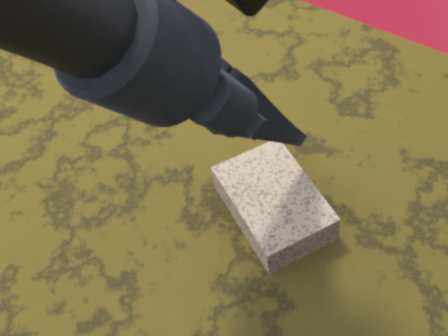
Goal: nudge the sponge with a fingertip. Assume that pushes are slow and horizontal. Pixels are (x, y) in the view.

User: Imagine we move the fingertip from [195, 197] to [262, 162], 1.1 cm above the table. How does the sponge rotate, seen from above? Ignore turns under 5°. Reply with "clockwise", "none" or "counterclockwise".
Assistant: clockwise
